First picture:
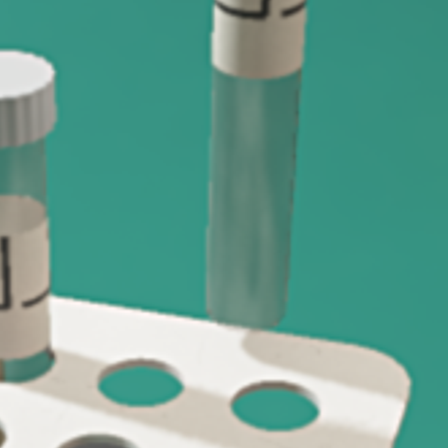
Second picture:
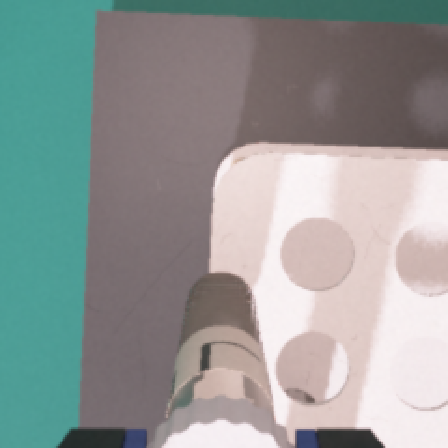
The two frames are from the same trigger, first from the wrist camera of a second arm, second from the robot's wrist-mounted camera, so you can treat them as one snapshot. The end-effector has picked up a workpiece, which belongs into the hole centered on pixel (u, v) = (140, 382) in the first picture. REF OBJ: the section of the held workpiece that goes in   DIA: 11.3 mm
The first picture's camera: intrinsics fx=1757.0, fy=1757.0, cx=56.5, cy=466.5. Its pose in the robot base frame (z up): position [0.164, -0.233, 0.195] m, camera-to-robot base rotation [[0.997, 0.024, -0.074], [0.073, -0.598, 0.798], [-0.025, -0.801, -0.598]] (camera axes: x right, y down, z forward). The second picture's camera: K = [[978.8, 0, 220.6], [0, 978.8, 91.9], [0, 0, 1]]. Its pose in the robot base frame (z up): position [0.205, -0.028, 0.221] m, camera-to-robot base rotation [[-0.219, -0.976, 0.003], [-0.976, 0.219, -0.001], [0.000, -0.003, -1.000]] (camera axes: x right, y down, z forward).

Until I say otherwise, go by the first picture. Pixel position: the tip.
x=245, y=313
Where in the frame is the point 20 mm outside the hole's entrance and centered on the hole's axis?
x=141, y=254
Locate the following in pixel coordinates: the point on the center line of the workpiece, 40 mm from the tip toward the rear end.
x=258, y=45
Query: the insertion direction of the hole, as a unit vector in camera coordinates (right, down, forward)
[0.03, 0.80, 0.60]
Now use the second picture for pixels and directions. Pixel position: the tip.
x=221, y=305
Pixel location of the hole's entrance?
x=312, y=368
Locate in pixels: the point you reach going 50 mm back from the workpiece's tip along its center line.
x=221, y=402
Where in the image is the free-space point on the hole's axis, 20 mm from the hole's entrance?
x=325, y=407
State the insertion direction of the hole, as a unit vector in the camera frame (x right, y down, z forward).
[0.00, 0.00, 1.00]
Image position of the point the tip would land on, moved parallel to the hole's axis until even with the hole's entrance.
x=221, y=300
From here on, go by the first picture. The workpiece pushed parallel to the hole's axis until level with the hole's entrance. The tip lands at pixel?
x=244, y=336
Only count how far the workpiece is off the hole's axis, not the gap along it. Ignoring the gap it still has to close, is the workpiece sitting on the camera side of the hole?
No
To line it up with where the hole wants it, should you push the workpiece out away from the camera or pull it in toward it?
Pull in
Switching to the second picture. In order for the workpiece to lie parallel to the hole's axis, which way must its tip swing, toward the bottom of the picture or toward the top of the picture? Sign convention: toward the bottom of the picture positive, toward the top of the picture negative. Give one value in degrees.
0.0
